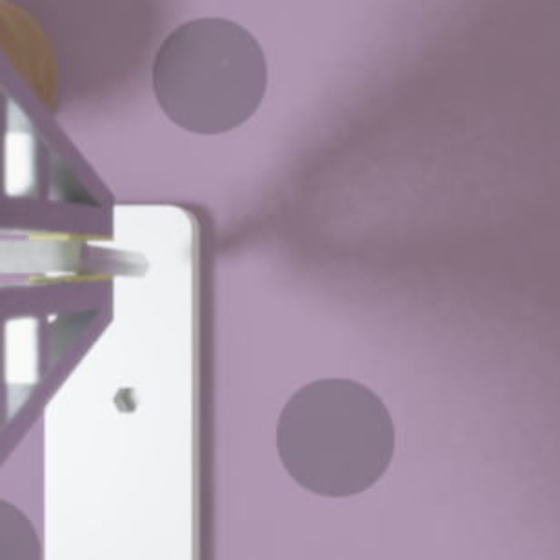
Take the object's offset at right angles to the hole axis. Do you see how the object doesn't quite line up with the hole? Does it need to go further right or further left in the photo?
It needs to go further left.
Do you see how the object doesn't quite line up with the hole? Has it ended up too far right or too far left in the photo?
It's ended up too far right.
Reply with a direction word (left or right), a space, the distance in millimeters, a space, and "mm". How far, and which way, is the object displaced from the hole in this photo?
right 4.7 mm
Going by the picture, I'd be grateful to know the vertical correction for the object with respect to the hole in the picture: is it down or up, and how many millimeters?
Down, 18.7 mm
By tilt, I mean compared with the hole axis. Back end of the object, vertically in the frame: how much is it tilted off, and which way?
2°, up
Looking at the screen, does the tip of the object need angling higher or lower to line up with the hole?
Higher
